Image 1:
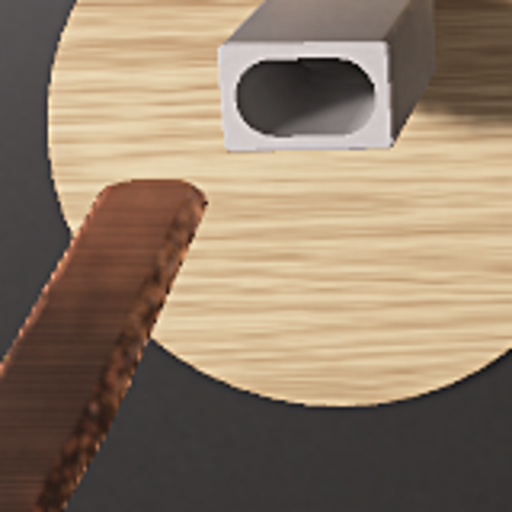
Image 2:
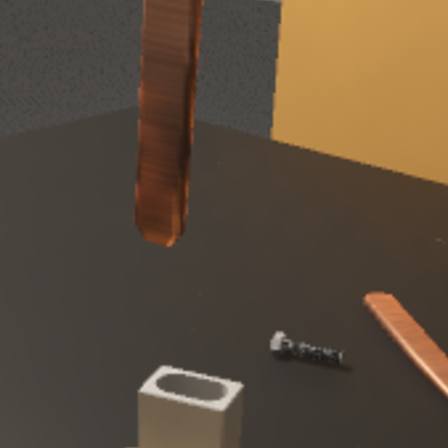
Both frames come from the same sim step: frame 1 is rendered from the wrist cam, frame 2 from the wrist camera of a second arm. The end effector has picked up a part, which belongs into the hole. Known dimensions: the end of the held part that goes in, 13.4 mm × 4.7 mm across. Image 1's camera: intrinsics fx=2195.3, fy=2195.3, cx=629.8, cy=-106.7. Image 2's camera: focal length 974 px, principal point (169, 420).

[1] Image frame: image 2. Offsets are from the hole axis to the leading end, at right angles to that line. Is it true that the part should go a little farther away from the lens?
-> No
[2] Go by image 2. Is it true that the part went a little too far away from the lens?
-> Yes
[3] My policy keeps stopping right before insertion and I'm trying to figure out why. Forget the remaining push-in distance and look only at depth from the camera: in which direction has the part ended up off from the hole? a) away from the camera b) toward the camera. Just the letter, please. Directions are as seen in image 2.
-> a
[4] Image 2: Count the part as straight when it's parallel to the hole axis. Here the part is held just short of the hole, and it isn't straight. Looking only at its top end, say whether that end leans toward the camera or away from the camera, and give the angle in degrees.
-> Toward the camera, 6°
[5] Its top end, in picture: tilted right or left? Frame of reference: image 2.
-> right
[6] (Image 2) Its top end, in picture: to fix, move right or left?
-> left
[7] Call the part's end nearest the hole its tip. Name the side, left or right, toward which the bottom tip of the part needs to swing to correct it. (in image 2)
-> right
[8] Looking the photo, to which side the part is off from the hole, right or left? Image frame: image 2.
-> Left
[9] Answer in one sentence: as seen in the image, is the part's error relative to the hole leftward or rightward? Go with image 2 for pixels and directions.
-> Its error is leftward.
